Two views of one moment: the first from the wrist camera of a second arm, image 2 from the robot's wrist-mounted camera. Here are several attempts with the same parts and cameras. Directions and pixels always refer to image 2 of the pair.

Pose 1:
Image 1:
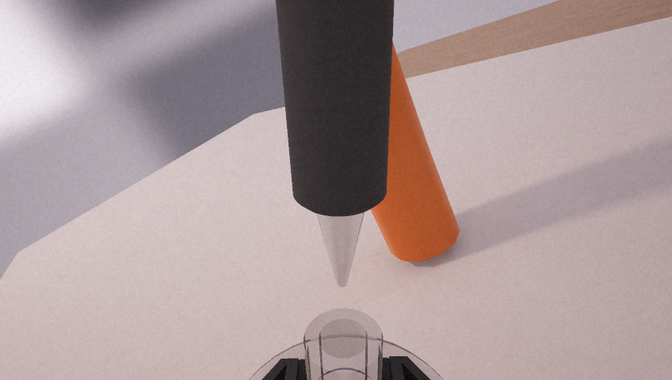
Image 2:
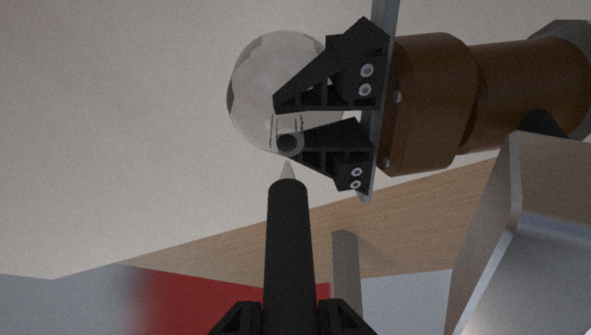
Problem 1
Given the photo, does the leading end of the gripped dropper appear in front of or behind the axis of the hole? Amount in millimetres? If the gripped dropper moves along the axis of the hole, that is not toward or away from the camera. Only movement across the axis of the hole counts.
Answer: 0 mm
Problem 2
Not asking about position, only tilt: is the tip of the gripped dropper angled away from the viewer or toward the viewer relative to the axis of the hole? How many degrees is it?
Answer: 0 degrees
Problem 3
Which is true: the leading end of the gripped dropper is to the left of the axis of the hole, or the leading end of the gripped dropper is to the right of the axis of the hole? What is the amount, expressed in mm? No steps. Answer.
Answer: 0 mm

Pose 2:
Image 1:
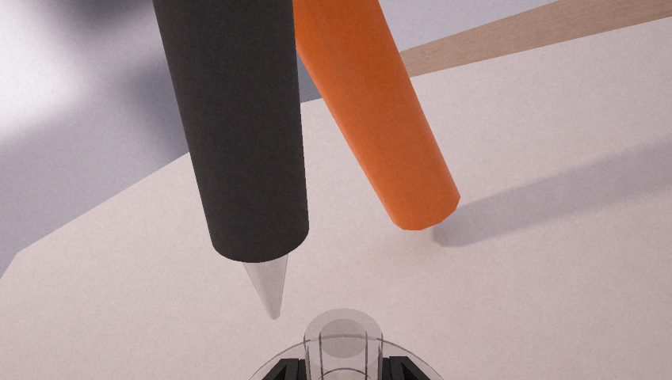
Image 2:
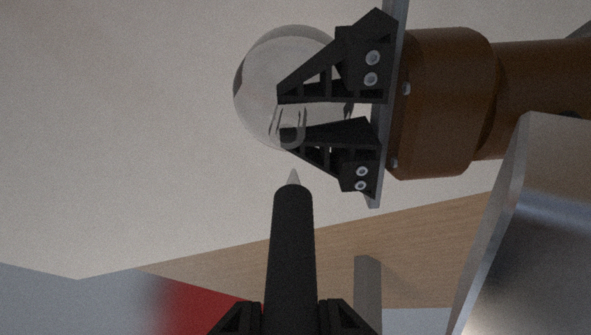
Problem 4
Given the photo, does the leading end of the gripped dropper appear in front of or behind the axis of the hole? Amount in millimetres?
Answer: Behind, 11 mm
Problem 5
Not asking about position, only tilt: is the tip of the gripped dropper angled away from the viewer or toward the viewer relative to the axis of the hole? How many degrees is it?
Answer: Away, 1 degree
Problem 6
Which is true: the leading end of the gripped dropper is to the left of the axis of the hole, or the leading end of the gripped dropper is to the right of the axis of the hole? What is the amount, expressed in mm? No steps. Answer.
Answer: Right, 5 mm
